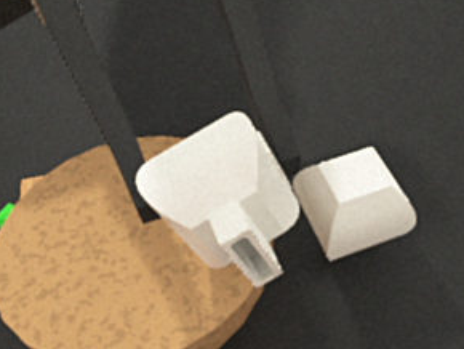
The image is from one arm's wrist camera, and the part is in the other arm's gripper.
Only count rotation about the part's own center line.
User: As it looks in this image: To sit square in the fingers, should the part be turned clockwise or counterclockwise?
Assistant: Clockwise

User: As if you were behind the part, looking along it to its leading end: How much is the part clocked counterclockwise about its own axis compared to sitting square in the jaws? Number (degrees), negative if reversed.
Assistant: -17

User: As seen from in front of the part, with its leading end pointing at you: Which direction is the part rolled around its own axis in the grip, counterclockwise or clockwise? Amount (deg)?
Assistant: Counterclockwise, 17°

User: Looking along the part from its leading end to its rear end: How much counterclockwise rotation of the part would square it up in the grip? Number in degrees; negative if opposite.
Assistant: -17
